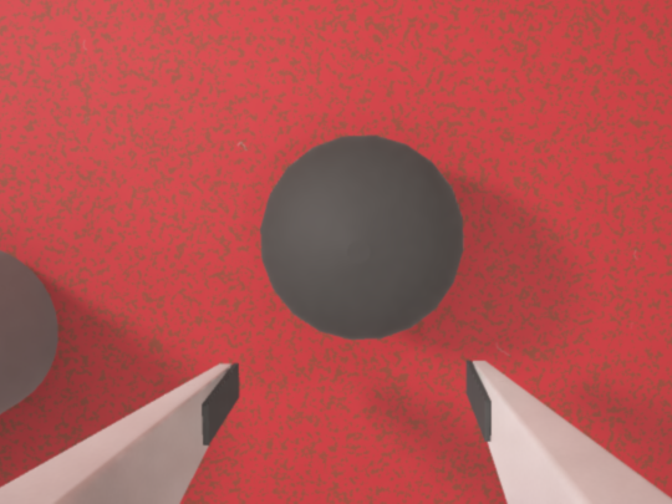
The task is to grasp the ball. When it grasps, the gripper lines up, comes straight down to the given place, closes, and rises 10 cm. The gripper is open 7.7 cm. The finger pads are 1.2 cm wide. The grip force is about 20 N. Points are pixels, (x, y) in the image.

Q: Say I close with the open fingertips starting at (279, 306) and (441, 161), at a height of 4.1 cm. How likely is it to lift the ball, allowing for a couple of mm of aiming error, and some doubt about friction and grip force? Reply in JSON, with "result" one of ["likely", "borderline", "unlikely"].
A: {"result": "likely"}
